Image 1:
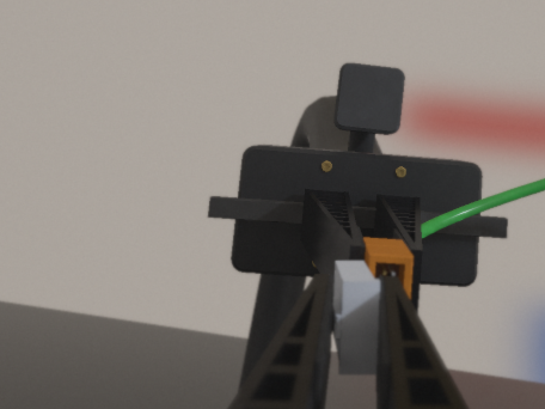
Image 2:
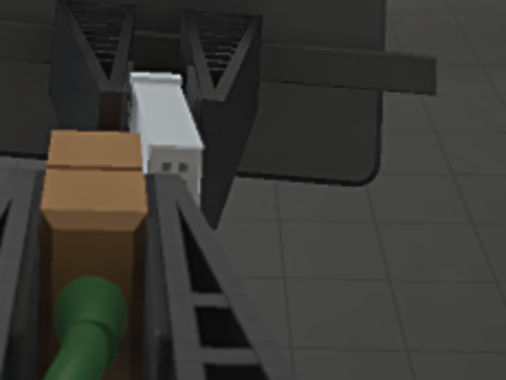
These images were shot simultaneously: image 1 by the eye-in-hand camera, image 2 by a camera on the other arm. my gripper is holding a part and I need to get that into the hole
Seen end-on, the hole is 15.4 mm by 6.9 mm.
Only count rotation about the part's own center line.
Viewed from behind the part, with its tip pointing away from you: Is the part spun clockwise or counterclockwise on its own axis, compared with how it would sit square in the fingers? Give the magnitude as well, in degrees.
0 degrees
